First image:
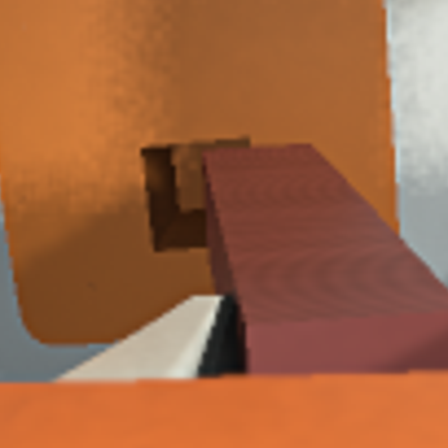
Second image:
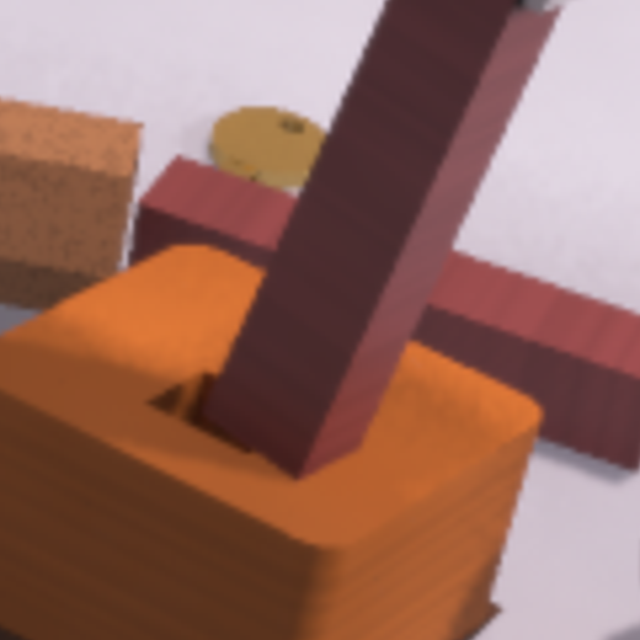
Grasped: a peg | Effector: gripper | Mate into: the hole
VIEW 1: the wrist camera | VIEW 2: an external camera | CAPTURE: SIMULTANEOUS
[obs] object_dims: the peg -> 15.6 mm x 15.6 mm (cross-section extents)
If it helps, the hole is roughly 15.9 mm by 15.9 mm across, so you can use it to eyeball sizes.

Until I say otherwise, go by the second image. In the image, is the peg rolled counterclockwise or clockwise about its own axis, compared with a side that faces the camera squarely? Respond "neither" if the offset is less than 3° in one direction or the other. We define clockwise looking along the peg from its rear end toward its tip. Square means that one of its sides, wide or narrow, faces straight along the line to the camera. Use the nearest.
Clockwise
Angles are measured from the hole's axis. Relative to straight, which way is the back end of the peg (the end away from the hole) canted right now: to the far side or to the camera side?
Camera side
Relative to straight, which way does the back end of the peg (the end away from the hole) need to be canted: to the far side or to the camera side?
Far side
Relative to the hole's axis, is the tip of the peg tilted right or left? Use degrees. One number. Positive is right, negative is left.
-8
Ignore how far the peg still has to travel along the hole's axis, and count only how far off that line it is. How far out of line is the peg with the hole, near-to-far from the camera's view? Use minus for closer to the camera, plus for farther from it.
-4.3 mm
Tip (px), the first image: [259, 199]
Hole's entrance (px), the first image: [200, 195]
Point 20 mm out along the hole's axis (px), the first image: [181, 227]
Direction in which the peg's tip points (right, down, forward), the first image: [-0.16, -0.38, 0.91]
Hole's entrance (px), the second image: [226, 411]
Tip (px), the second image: [281, 431]
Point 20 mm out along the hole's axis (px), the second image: [262, 273]
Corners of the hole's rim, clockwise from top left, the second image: [144, 403], [205, 368], [307, 419], [248, 454]
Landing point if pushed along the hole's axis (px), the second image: [278, 440]
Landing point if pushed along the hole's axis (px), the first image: [259, 197]
